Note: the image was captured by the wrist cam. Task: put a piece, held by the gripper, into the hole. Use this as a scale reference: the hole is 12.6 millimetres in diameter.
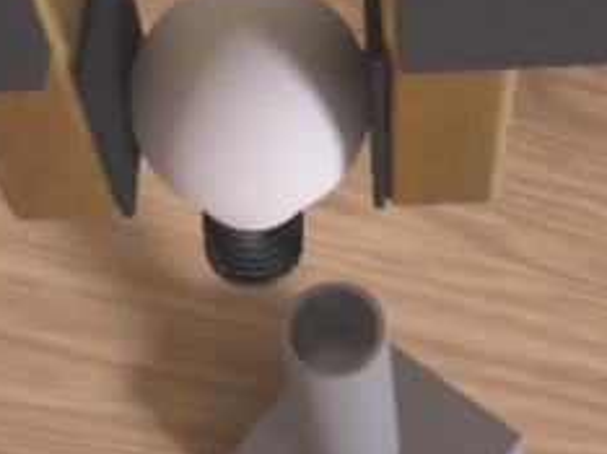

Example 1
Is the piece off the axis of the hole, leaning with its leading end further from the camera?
No

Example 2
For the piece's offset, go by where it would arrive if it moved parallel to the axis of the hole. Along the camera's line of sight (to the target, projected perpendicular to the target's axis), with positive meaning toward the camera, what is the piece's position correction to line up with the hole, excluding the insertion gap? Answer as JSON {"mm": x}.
{"mm": -1.2}

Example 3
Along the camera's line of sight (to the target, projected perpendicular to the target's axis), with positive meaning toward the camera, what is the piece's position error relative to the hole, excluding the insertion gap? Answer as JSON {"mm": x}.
{"mm": 1.2}

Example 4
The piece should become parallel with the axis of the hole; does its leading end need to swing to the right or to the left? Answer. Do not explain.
Right
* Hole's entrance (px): (333, 328)
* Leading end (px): (253, 248)
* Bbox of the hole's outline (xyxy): [288, 288, 378, 371]
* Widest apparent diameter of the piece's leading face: 96 px
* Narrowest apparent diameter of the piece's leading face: 80 px
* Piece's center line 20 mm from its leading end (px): (251, 139)
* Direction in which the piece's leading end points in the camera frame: [-0.02, 0.68, 0.73]
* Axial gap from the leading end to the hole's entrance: 28.9 mm
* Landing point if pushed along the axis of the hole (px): (281, 349)
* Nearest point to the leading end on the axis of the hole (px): (314, 225)
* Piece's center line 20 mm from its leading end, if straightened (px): (227, 155)
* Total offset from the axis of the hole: 7.8 mm
